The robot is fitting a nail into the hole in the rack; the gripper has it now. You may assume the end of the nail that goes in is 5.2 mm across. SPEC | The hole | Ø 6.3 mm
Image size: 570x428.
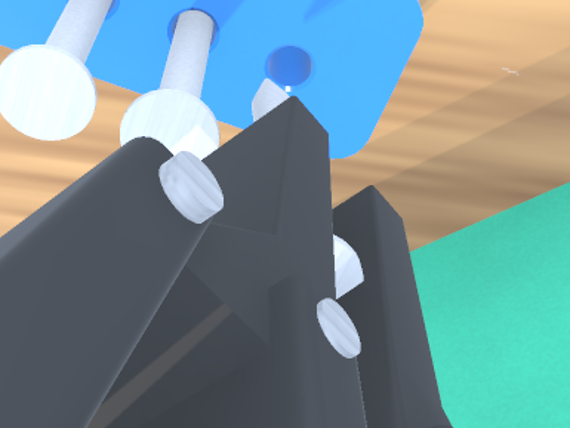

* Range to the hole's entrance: 14.3 cm
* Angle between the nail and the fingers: 6 degrees
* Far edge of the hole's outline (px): [289, 88]
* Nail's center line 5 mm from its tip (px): [269, 96]
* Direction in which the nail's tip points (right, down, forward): [-0.08, -0.54, 0.84]
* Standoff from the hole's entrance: 6.9 mm
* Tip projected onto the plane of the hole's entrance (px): [268, 60]
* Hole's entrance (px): [290, 68]
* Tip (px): [266, 80]
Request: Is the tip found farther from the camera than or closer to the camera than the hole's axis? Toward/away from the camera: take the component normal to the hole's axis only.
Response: Closer
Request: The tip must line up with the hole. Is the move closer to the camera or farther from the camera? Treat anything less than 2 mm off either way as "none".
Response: none
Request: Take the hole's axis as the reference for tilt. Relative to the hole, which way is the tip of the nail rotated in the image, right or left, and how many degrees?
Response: Left, 6 degrees
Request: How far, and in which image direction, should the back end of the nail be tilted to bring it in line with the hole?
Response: 6° to the left
